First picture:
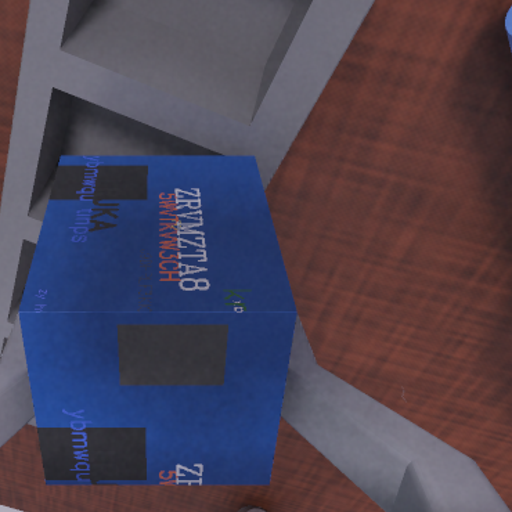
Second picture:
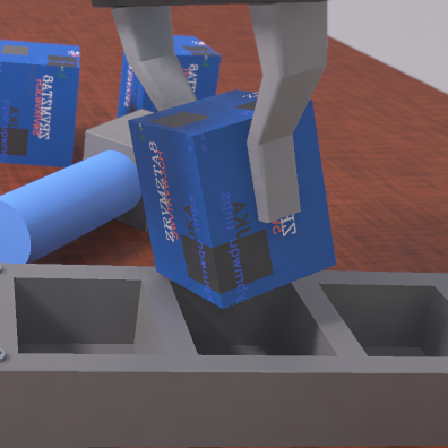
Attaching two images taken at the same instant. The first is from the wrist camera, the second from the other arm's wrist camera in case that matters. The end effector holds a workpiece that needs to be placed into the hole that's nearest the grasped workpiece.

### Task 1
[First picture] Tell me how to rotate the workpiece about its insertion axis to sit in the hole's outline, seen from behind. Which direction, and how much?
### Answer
Clockwise, 18 degrees
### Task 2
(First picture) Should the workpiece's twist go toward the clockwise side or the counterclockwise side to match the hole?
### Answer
clockwise
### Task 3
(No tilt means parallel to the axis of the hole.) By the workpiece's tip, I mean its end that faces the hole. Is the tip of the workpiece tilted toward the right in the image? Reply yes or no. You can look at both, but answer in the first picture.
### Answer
no
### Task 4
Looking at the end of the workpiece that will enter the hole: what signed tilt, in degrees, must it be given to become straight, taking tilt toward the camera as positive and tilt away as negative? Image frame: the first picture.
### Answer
15°
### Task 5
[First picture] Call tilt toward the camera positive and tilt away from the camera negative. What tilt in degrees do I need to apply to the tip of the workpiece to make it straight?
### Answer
+15°
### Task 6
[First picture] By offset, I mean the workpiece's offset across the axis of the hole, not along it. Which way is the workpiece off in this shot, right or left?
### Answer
It's off to the right.
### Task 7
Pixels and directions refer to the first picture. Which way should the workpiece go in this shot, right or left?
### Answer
It should go left.
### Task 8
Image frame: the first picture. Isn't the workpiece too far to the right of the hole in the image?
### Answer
Yes
